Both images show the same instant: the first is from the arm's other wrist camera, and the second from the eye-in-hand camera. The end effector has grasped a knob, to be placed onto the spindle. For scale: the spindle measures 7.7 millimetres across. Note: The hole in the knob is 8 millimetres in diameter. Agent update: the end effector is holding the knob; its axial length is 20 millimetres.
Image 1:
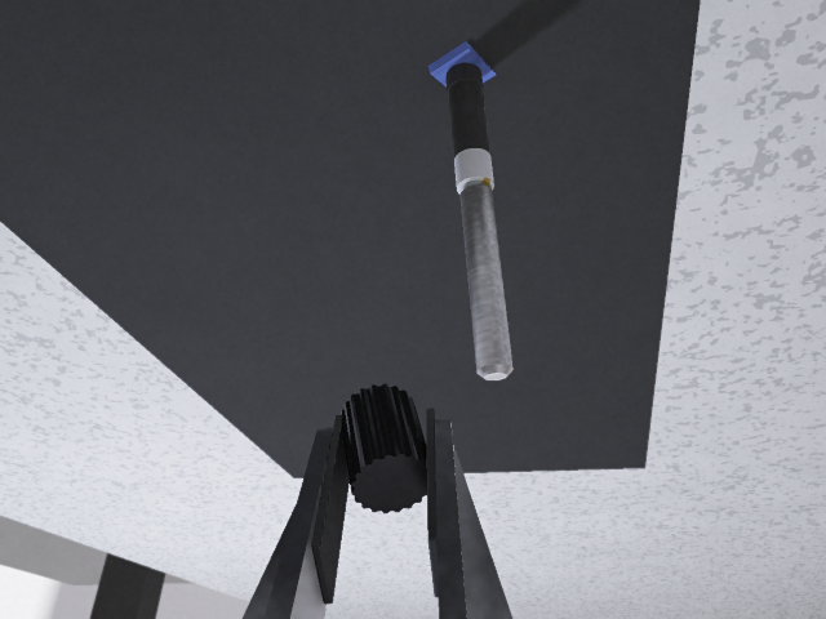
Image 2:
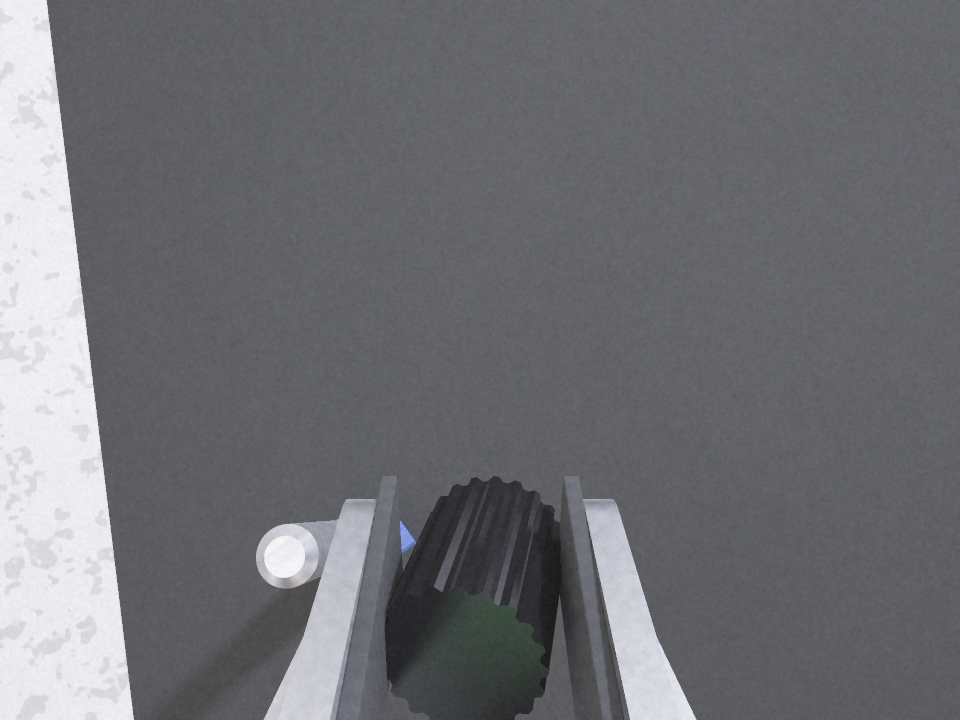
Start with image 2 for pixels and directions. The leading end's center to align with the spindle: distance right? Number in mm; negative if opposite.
-25.2
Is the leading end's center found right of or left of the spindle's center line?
Right
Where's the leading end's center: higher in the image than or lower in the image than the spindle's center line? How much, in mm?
Higher, 2.3 mm
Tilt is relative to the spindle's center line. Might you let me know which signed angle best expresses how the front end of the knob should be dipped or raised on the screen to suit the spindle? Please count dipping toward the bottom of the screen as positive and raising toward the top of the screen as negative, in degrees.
+30°
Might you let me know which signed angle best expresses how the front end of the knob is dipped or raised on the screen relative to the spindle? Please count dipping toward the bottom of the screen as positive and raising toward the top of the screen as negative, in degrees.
-30°
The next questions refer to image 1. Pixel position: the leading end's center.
[378, 413]
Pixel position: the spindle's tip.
[495, 376]
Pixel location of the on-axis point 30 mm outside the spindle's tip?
[511, 524]
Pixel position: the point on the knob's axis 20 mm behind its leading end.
[393, 484]
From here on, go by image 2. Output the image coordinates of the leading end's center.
[495, 538]
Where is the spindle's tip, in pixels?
[284, 556]
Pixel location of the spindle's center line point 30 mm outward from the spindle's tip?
[193, 578]
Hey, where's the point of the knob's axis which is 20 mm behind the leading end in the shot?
[460, 660]
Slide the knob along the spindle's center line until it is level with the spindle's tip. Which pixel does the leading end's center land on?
[494, 537]
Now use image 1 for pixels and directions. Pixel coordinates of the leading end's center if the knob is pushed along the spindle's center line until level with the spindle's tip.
[377, 389]
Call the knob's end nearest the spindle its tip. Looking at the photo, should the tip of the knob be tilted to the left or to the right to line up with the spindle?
To the right.
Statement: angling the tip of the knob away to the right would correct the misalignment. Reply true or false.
true
